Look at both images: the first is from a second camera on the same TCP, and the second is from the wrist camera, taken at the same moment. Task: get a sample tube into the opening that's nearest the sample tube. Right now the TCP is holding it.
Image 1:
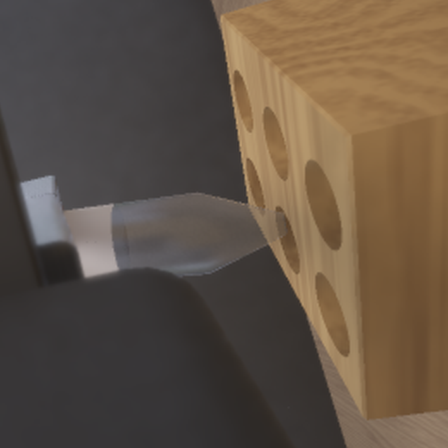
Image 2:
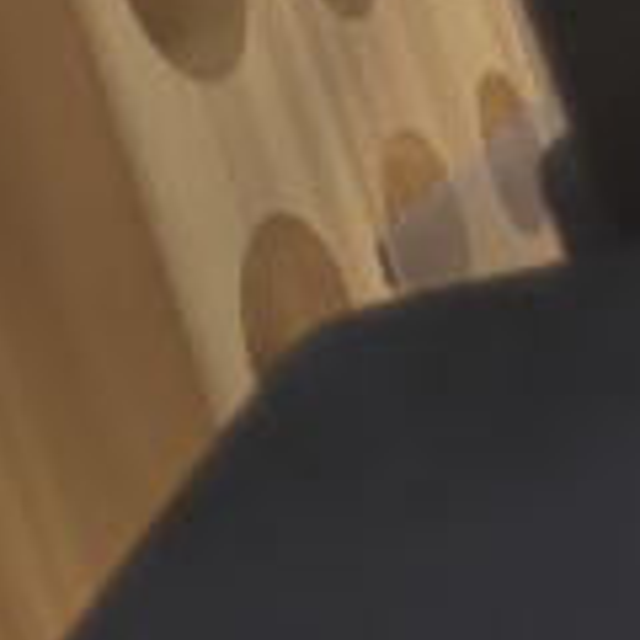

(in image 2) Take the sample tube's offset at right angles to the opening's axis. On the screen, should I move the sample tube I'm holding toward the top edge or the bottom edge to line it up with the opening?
bottom
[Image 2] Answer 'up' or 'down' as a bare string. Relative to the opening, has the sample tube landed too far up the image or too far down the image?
up
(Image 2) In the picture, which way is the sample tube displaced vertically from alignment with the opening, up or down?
Up
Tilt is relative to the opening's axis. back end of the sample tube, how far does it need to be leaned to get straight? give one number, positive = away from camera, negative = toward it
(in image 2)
-10°
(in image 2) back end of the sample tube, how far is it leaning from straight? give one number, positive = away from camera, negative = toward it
+10°
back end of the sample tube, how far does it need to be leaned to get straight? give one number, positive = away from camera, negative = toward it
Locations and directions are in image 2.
-10°
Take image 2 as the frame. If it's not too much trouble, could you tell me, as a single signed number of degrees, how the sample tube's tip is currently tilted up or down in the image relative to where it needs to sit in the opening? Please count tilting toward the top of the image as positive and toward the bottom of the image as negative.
-2°
